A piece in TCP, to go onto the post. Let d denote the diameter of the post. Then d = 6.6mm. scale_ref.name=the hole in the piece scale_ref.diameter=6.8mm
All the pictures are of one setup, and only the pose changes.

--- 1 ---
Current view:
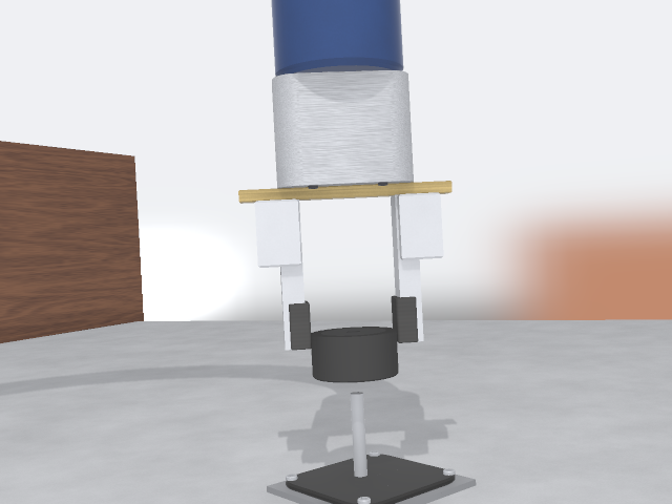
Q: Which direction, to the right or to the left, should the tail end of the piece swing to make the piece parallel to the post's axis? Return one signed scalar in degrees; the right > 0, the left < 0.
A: 0
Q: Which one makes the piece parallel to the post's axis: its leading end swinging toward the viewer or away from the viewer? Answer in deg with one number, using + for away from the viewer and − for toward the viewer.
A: 0
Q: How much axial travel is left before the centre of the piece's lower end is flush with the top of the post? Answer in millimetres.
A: 8.9 mm

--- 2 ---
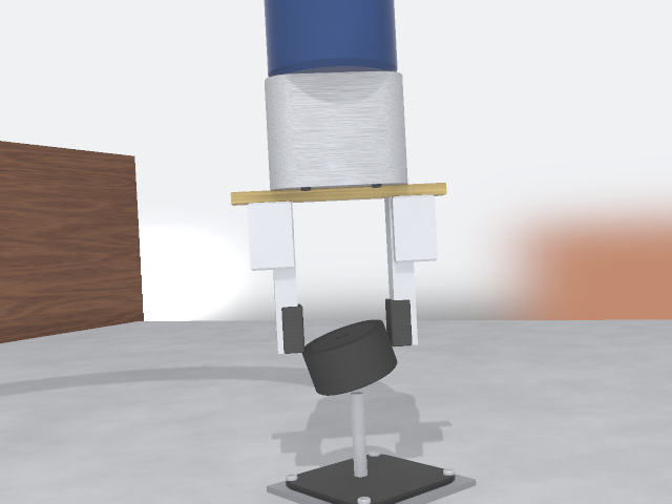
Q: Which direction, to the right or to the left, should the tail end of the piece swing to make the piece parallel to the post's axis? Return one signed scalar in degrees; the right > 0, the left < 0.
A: +17
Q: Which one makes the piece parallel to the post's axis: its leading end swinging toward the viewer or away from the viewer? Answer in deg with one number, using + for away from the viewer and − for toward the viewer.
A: -7
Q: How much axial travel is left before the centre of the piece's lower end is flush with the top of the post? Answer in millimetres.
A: 8.4 mm

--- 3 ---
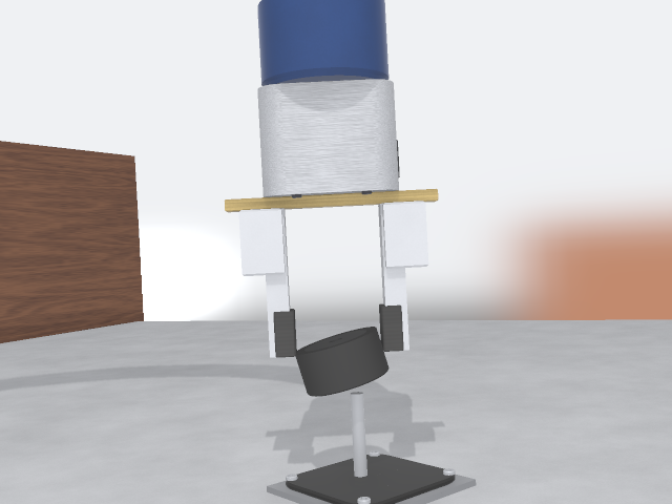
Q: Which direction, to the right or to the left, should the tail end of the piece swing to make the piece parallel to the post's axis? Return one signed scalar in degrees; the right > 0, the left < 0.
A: +14
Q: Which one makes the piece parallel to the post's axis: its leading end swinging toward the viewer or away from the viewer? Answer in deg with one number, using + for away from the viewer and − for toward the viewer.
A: -1
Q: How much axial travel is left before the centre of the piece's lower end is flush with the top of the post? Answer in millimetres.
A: 5.6 mm

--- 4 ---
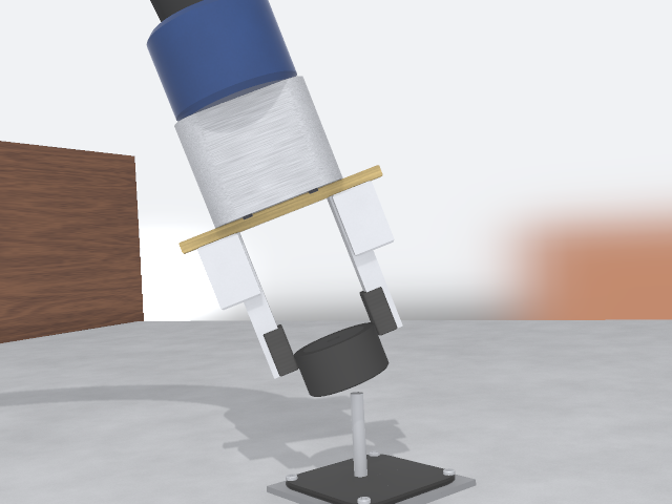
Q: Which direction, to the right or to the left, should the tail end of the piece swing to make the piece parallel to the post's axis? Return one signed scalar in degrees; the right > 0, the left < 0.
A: +19
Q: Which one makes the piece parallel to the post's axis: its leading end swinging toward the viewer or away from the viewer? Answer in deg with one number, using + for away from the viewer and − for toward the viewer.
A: -2
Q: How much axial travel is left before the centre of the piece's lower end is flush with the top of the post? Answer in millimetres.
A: 6.7 mm

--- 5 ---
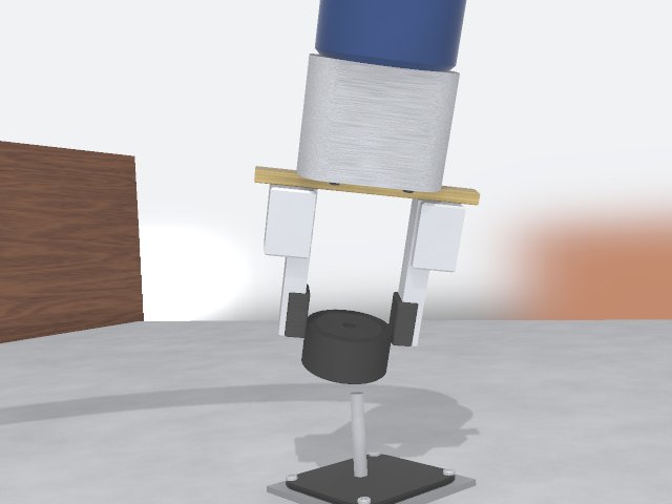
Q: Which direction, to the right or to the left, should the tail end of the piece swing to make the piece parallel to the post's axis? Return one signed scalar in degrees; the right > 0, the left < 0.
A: -10
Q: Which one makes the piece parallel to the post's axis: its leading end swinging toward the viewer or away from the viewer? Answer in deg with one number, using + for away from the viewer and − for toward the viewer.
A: -16
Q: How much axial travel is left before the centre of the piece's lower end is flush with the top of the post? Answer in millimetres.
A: 13.7 mm

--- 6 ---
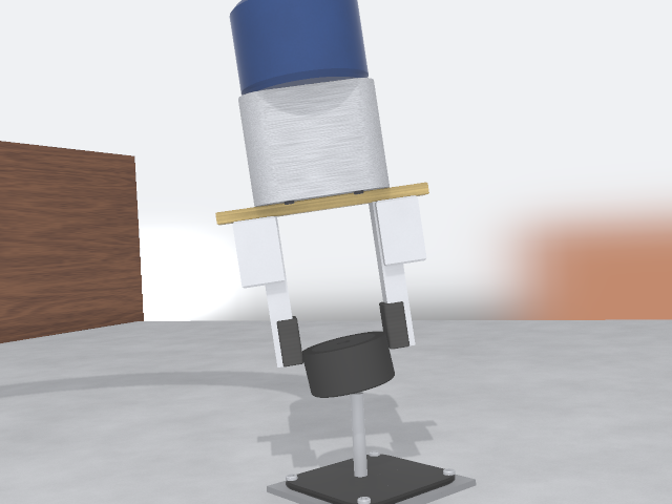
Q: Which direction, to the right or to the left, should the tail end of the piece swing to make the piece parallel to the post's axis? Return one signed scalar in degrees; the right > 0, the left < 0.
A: +10
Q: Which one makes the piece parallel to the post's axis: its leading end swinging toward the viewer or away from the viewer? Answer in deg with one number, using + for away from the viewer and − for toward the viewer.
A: -1
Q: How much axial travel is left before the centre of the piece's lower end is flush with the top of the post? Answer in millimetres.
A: 4.3 mm

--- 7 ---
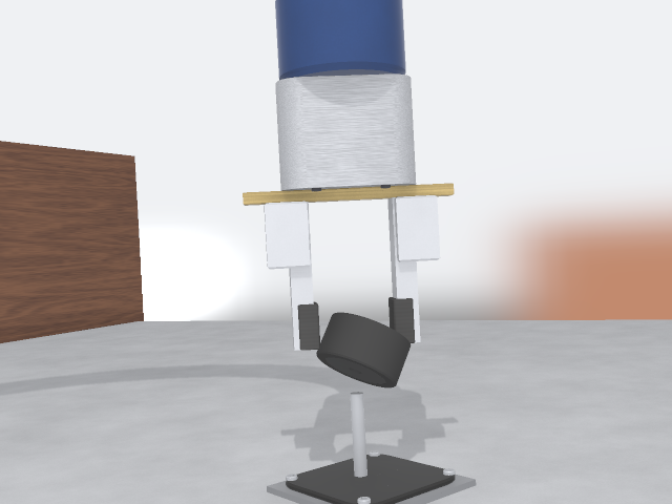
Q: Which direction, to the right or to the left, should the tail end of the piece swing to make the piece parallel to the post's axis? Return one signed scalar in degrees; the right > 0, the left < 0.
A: -24
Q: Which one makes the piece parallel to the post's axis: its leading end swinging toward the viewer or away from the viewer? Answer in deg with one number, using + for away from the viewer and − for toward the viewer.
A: +22
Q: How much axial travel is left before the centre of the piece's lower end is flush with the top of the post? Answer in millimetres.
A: 11.1 mm

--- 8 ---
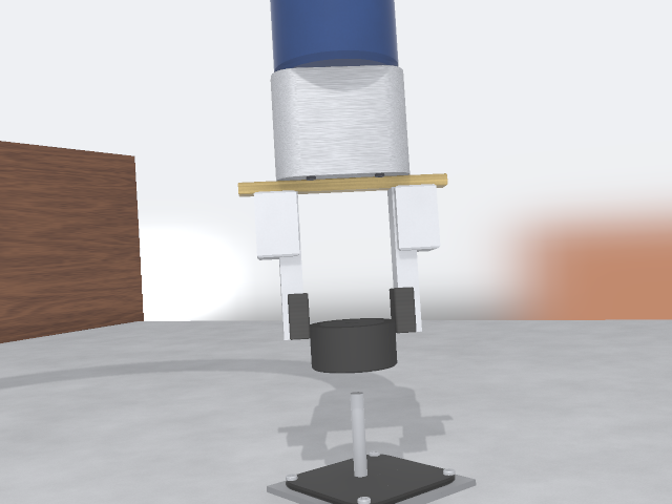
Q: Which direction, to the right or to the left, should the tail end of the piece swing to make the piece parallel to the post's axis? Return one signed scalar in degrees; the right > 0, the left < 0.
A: 0
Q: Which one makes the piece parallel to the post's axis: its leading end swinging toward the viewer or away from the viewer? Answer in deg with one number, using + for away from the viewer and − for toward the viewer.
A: 0
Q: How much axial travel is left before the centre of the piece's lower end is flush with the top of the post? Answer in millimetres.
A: 13.2 mm
